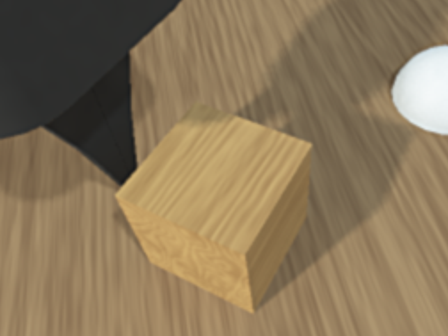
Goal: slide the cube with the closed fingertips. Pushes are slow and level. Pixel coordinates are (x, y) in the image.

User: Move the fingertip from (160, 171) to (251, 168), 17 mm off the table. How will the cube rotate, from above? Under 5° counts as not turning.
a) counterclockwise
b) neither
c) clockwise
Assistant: c

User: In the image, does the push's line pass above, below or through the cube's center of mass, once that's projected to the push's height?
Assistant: Above it

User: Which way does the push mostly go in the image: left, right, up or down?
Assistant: right
